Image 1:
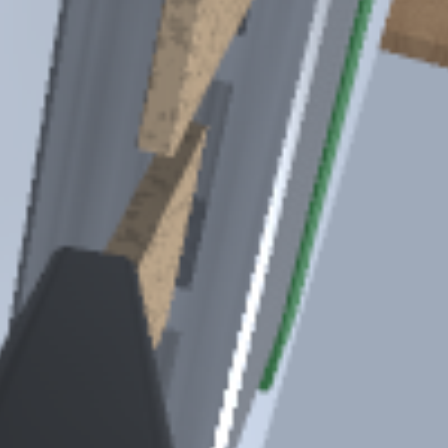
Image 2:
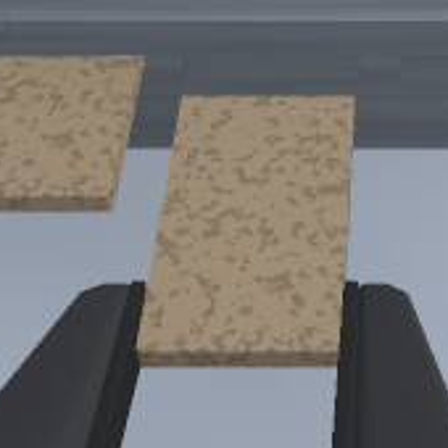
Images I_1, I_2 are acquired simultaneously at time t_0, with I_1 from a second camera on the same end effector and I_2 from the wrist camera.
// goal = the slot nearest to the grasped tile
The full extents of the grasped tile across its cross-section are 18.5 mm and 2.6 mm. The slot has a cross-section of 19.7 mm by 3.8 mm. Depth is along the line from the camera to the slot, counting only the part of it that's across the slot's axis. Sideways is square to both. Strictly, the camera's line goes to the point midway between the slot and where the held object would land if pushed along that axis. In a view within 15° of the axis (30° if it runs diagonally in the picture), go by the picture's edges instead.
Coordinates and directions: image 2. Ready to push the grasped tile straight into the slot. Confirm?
Yes. It's lined up and straight, so slide it straight in.
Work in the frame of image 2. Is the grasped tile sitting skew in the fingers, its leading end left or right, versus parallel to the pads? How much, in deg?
0°
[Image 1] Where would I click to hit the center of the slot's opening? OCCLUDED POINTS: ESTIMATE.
[188, 184]
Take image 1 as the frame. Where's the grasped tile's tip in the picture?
[170, 221]
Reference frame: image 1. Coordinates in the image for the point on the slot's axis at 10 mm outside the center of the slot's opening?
[158, 247]
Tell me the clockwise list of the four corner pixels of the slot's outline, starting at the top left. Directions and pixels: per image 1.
[186, 71], [233, 84], [189, 290], [145, 278]
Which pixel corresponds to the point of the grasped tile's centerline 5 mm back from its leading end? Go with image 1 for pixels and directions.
[155, 254]
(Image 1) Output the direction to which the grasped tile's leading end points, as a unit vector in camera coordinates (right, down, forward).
[0.18, -0.49, 0.85]
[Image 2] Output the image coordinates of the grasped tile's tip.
[268, 104]
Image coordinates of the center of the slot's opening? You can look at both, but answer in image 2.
[272, 69]
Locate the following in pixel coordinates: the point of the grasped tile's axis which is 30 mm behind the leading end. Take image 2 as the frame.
[244, 313]
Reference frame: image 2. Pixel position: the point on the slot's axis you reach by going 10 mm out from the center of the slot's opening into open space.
[265, 129]
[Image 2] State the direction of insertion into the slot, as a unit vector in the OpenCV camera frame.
[0.00, -0.68, 0.73]
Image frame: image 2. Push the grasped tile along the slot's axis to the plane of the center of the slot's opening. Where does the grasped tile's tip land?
[272, 69]
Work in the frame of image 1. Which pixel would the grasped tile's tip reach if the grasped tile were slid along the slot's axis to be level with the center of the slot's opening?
[188, 184]
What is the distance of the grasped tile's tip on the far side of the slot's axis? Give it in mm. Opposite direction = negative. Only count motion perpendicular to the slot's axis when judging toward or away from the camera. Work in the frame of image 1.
0
